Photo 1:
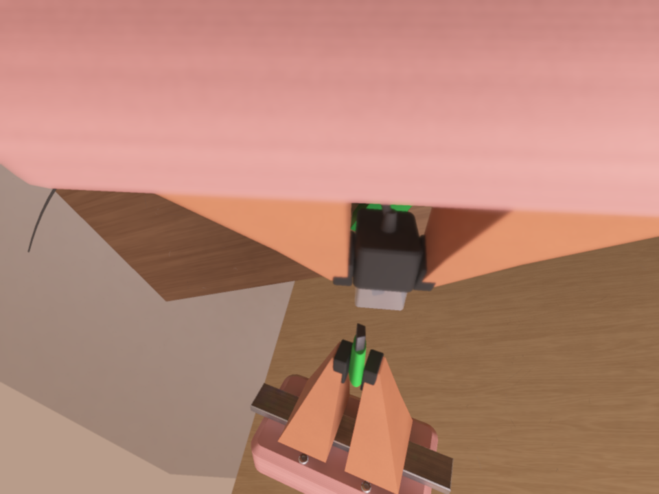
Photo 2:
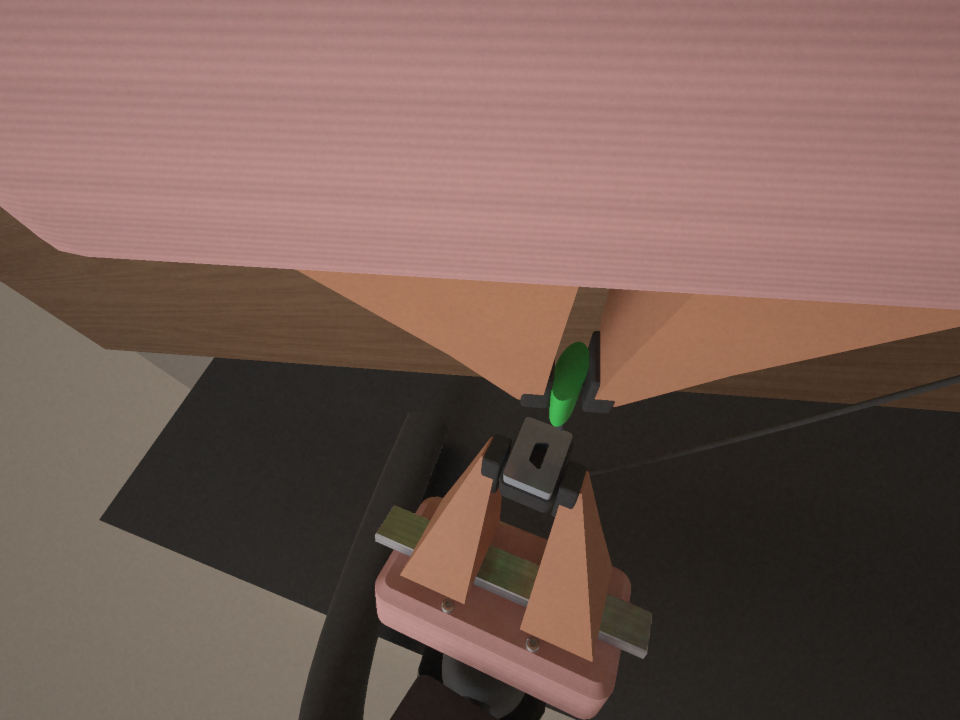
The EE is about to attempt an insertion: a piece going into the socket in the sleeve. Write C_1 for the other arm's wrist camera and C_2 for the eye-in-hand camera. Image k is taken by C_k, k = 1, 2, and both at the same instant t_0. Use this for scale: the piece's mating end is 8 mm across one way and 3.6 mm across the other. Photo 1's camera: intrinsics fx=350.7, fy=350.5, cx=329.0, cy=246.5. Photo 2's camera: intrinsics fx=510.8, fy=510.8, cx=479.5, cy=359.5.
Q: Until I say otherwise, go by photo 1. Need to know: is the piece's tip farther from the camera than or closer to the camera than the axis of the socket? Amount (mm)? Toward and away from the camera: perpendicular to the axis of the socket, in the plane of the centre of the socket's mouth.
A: farther, 3 mm
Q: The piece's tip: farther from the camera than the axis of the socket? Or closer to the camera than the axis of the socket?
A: farther
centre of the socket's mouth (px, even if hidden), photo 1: [377, 286]
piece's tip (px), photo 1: [361, 330]
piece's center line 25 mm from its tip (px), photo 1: [356, 368]
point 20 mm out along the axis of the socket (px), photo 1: [371, 325]
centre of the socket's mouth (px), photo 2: [538, 454]
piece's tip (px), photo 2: [560, 415]
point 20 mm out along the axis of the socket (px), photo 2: [542, 433]
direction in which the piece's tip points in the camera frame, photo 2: [0.07, 0.42, 0.90]
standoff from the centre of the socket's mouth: 28 mm
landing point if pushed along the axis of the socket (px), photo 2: [551, 446]
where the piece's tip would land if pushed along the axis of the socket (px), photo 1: [369, 278]
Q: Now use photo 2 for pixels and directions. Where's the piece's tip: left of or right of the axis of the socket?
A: right
